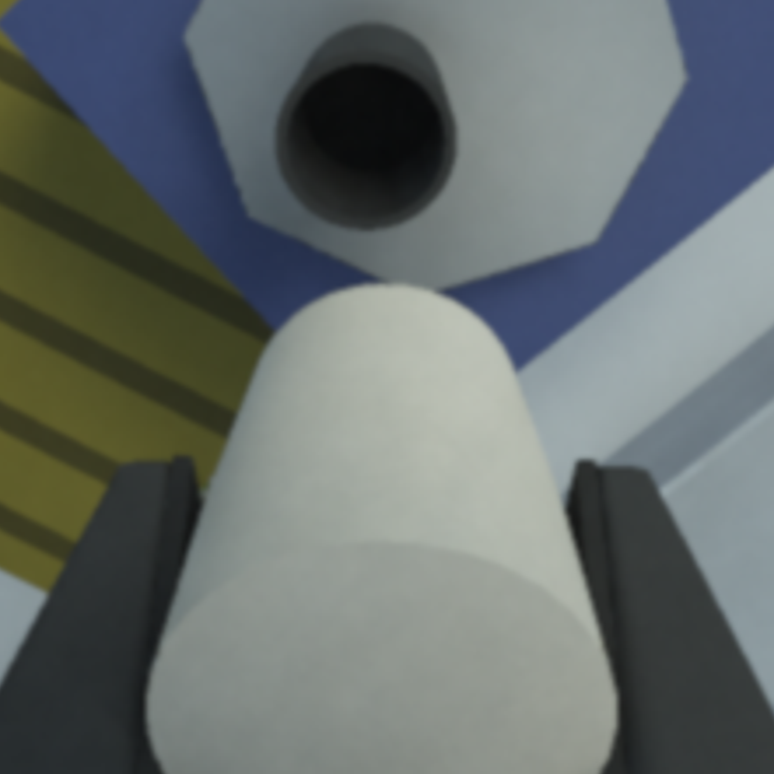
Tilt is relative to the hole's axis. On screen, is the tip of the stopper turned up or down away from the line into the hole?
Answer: up

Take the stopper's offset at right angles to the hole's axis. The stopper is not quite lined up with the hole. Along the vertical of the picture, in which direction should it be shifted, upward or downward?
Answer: Upward

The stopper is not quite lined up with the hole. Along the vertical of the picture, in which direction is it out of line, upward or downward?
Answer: Downward

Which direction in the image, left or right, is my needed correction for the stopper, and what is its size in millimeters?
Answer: Left, 3 mm
